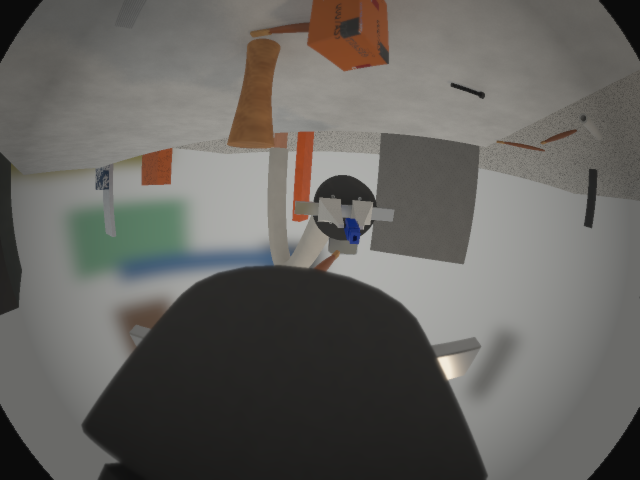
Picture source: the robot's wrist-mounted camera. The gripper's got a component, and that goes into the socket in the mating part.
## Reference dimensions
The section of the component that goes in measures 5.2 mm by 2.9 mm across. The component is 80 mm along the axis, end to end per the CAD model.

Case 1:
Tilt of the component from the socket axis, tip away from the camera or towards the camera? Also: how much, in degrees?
Away, 14°
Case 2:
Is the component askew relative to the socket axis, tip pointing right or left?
Right
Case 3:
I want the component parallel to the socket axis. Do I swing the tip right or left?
Left
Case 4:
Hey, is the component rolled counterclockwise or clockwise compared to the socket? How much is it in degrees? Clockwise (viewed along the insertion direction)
Can't tell exactly from this view: probably between 2° clockwise and 41° counterclockwise. I'd look again from closer, or from another side.
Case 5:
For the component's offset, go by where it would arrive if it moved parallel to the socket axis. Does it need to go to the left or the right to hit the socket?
right
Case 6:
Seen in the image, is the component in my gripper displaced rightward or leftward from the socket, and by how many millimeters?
Leftward, 16 mm
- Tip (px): [338, 253]
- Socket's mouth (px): [355, 238]
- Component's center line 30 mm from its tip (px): [325, 265]
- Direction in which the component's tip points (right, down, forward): [0.35, -0.19, 0.92]
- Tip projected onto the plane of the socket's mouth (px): [336, 241]
